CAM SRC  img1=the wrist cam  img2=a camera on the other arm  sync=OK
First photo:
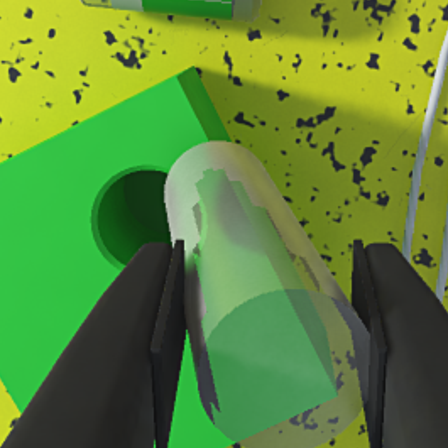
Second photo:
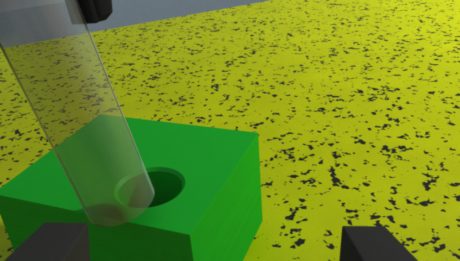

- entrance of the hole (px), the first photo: (149, 222)
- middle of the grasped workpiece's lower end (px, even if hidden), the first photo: (217, 191)
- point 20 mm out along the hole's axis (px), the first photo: (137, 242)
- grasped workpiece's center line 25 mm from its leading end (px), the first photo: (228, 222)
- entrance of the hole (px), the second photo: (149, 186)
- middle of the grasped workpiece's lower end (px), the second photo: (122, 204)
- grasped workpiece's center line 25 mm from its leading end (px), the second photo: (96, 148)
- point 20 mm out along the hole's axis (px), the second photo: (141, 143)
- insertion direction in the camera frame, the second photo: [0.07, 0.88, 0.47]
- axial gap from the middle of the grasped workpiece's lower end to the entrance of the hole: 5 mm
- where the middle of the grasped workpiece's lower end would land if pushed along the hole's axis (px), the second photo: (124, 215)
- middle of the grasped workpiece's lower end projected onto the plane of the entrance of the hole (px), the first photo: (218, 188)

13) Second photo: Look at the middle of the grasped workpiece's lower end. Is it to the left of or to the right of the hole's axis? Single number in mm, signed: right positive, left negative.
-12

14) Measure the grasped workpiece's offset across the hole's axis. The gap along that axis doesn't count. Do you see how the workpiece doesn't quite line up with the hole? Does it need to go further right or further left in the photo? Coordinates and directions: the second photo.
It needs to go further right.

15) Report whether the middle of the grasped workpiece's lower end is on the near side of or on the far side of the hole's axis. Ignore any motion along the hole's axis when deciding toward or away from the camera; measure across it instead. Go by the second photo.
near side

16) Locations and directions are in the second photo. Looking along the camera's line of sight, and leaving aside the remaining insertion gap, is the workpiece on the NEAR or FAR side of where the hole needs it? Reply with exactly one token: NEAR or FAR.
NEAR
